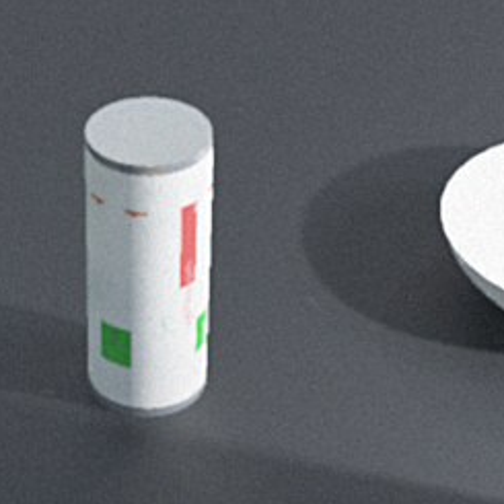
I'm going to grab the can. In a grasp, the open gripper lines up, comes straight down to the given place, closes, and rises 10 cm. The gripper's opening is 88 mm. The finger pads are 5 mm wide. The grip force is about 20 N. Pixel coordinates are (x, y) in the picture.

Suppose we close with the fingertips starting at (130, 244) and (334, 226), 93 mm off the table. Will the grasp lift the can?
No.
